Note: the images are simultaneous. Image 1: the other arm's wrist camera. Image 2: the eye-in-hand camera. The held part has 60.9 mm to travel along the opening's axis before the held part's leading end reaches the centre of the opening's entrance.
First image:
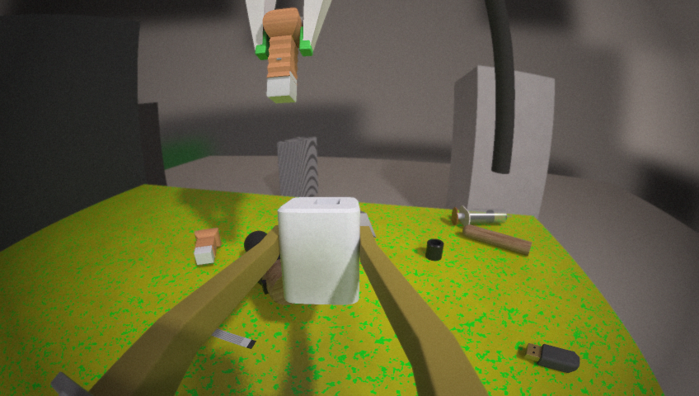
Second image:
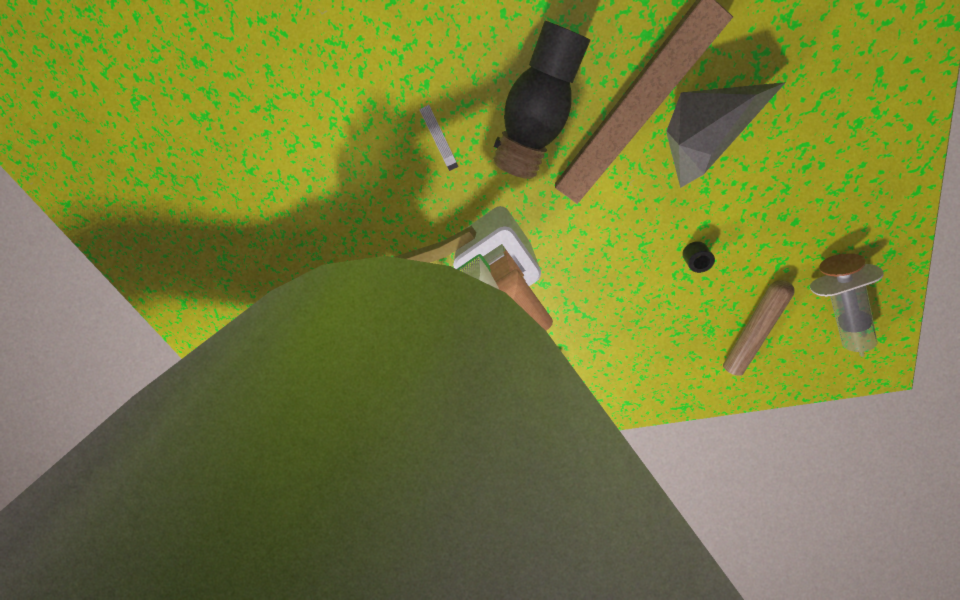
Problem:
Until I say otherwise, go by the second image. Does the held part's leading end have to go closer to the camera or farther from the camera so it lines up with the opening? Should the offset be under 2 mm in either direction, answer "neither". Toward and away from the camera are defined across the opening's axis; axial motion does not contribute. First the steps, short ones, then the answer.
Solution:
The second image: tip at (492, 266), opening at (505, 270)
The first image: tip at (282, 99), opening at (327, 201)
Let g be the gap along the axis, d the offset away from the second image's camera, and s the offset to the right in the second image
s ≈ -6.6 mm
In the second image it looks -2.8 mm out along the axis: 0.38 g + 0.92 d + 0.03 s = -2.8
In the first image it looks 61.6 mm out along the axis: 0.99 g - 0.08 d + 0.13 s = 61.6
Solving: g = 60.8 mm, d = -28.0 mm
So: farther
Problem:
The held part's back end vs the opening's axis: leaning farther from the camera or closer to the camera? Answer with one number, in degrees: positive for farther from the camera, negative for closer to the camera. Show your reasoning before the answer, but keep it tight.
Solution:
If it were straight, the held part would be seen about 22° from end-on
It's seen about 22° from end-on
Its back end leans 22 - 22 = 0°
So: 0
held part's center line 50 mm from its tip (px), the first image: (285, 27)
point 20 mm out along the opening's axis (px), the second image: (508, 284)
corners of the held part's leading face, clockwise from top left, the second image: (467, 266), (501, 244), (517, 266), (483, 288)
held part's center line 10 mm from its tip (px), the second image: (493, 275)
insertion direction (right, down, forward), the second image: [-0.01, -0.44, 0.90]
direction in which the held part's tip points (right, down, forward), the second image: [-0.01, -0.44, 0.90]
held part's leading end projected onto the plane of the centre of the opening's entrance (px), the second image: (488, 228)
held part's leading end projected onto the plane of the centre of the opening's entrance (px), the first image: (282, 199)
